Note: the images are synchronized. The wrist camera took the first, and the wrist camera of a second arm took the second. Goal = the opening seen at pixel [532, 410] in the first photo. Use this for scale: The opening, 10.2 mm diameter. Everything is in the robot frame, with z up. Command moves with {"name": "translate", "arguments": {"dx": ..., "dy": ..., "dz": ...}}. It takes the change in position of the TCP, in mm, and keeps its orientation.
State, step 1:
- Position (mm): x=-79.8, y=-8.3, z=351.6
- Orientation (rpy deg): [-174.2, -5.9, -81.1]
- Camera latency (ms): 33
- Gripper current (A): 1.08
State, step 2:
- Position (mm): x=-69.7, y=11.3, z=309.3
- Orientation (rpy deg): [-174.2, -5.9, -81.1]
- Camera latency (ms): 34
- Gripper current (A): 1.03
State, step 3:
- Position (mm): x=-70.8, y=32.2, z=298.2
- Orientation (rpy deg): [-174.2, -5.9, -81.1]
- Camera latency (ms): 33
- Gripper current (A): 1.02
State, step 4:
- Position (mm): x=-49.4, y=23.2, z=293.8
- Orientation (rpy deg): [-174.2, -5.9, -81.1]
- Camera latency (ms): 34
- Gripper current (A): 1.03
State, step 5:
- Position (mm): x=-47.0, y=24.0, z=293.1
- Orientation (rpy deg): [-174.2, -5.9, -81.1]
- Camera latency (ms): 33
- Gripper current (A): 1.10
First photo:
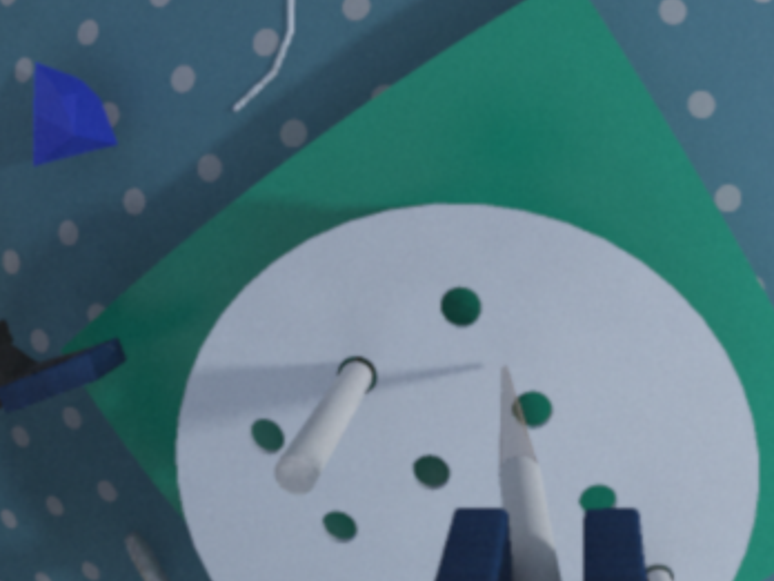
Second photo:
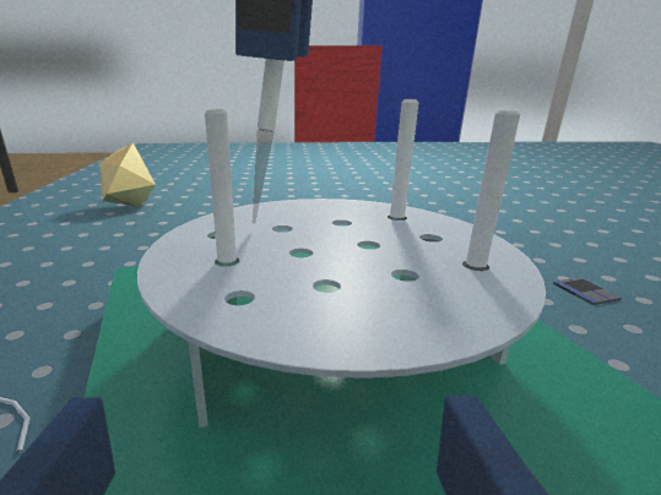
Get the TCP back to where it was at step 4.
{"name": "translate", "arguments": {"dx": -2.4, "dy": -0.8, "dz": 0.7}}
